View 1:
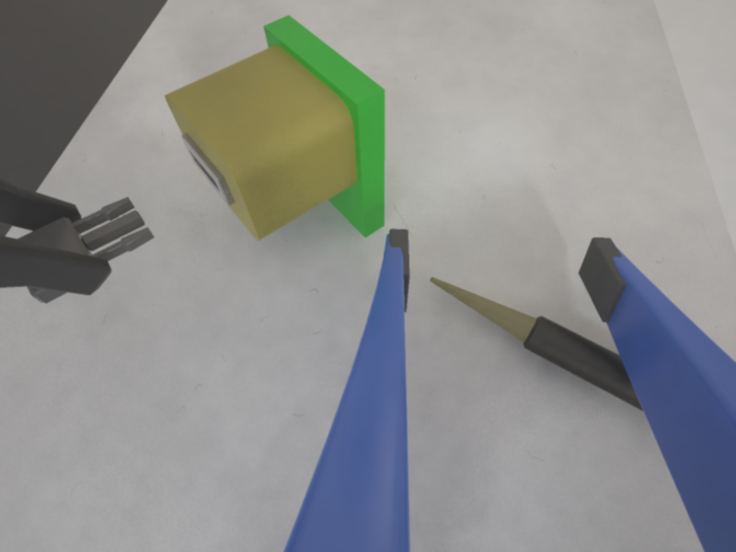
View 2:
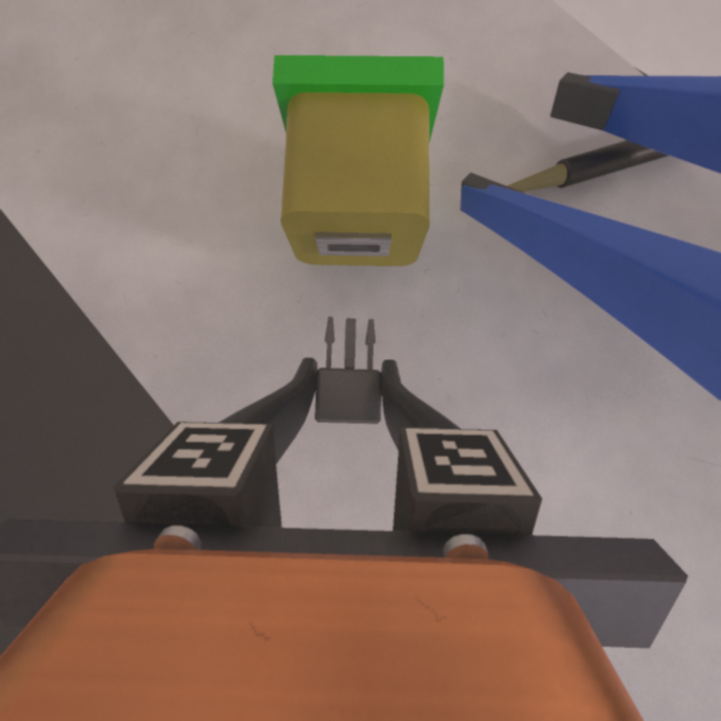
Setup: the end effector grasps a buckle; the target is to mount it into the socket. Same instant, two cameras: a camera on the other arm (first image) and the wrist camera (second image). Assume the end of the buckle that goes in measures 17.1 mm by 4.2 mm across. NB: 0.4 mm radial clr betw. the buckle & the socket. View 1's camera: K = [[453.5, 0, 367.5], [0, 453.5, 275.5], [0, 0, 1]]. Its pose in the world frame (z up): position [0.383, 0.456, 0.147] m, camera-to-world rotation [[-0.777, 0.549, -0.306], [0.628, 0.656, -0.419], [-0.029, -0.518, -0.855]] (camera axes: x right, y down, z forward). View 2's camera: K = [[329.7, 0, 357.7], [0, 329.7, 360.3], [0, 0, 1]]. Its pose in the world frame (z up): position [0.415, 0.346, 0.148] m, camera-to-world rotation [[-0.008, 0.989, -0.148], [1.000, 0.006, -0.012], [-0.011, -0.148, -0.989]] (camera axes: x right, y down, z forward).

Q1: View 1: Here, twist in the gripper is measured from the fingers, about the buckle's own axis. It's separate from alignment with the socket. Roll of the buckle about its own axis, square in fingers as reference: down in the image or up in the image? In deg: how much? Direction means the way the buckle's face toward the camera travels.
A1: 6 degrees down
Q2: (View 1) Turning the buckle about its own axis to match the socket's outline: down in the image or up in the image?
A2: up
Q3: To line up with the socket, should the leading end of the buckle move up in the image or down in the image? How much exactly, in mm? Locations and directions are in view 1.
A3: 3.3 mm up
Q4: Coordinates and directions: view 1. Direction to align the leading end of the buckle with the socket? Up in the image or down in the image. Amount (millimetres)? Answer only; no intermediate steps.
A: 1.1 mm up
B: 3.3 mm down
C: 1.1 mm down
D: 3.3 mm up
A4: D
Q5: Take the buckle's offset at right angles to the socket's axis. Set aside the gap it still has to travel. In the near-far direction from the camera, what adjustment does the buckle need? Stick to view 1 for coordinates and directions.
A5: Move it nearer the camera.
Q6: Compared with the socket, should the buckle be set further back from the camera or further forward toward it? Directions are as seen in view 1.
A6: Further forward
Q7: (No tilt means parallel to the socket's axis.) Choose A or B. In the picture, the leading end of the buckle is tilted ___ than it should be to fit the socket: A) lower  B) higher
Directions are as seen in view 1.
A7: A
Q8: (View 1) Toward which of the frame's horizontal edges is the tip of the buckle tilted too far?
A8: Toward the bottom edge
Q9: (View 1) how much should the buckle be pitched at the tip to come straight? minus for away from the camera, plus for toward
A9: +2°
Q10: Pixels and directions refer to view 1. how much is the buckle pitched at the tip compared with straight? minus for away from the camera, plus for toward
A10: -2°
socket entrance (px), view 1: (204, 170)
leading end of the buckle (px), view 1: (141, 217)
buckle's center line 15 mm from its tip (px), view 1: (93, 240)
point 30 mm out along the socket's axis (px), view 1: (113, 218)
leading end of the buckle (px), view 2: (350, 319)
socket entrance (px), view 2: (353, 248)
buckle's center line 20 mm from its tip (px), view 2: (348, 378)
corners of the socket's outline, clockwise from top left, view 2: (326, 244), (380, 245), (379, 252), (327, 251)
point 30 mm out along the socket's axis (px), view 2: (351, 335)
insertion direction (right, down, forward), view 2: [0.02, -0.99, 0.15]
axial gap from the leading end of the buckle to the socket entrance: 23.3 mm
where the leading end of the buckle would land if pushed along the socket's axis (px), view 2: (352, 255)
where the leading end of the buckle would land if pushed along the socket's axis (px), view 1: (208, 180)
